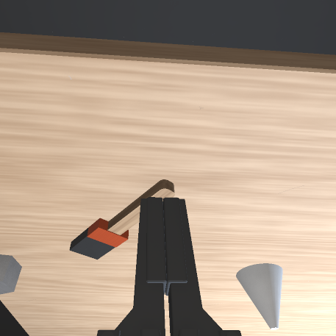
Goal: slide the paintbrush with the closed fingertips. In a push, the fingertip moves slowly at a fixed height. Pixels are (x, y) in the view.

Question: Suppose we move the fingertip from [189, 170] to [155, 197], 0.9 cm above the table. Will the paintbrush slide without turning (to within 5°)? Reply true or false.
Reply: true
